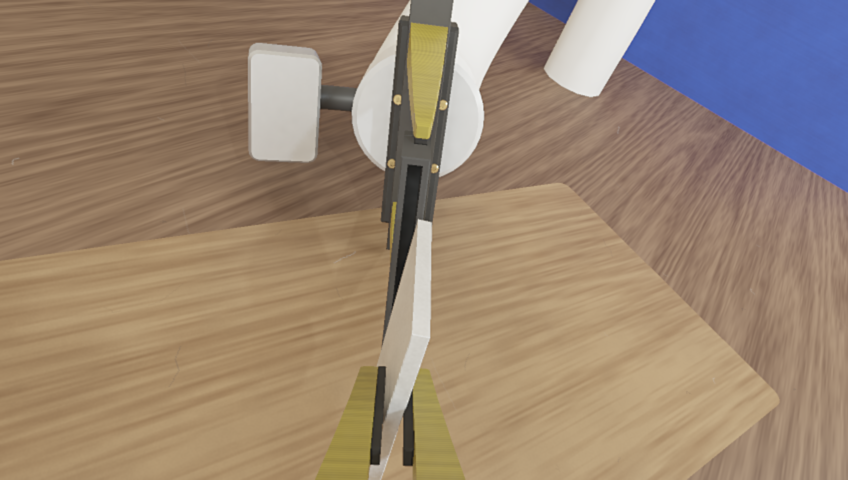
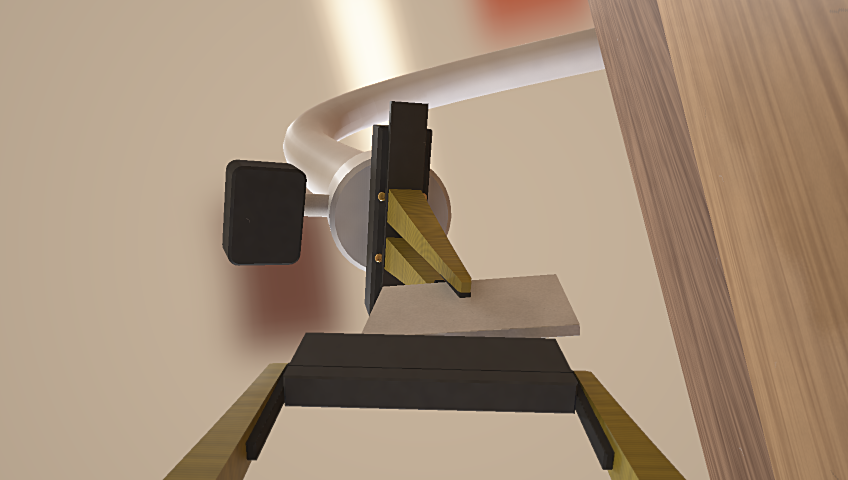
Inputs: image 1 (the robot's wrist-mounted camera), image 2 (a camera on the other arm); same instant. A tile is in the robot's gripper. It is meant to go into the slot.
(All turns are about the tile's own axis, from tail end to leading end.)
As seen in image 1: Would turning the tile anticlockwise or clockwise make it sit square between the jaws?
anticlockwise
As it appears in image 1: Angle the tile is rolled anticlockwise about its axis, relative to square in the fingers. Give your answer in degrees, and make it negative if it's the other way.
-10
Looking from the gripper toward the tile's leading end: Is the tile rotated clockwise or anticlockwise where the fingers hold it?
clockwise
